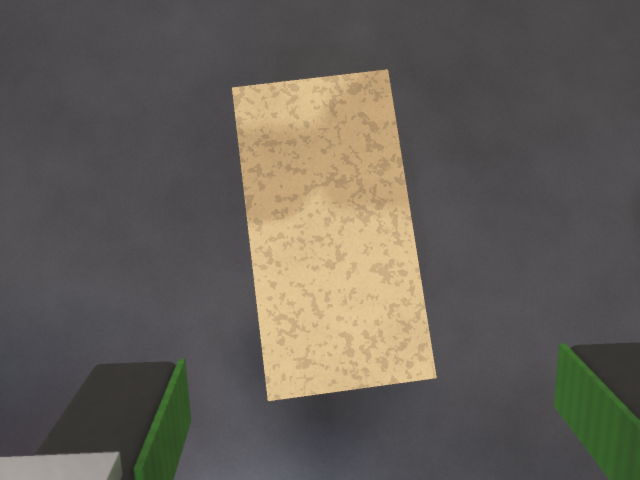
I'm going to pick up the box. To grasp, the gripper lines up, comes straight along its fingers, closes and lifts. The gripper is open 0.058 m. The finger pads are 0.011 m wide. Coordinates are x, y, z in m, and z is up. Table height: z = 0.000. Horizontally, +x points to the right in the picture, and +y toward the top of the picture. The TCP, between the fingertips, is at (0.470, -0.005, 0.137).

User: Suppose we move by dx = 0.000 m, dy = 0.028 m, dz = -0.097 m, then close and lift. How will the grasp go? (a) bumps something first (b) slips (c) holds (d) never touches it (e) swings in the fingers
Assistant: c

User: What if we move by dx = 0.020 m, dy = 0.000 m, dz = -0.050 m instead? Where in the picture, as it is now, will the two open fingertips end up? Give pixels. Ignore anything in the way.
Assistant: (314, 371) and (555, 361)

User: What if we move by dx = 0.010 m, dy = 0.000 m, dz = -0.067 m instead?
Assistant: (277, 368) and (493, 359)
